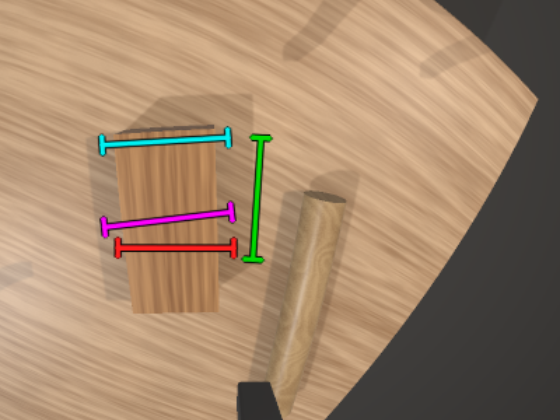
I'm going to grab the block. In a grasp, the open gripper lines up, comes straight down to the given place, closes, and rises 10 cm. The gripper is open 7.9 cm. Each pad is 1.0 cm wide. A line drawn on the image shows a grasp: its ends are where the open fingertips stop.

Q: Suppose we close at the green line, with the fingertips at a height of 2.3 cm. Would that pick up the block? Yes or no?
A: No
